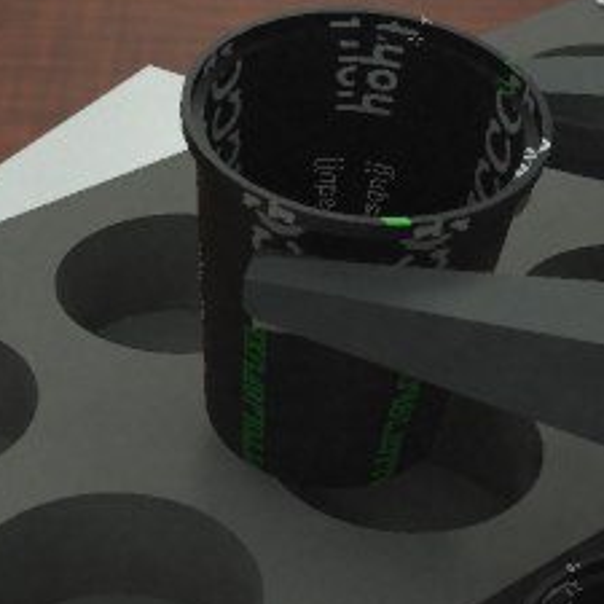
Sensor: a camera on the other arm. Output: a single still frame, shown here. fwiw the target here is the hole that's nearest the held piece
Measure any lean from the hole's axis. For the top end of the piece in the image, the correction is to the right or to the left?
left

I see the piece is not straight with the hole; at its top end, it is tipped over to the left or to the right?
It is tipped to the right.

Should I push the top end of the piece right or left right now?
Left

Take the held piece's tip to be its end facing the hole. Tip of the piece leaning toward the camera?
No

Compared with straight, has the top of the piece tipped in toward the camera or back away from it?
It has tipped 6 degrees in toward the camera.

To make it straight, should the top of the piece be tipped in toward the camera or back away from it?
It should be tipped 6 degrees back away from the camera.

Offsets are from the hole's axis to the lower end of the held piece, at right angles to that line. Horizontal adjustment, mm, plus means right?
10.4 mm

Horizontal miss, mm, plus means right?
-10.4 mm

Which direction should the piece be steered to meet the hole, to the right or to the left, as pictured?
It should be steered to the right.

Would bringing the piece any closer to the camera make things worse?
No

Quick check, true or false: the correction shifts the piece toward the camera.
True

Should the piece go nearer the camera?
Yes
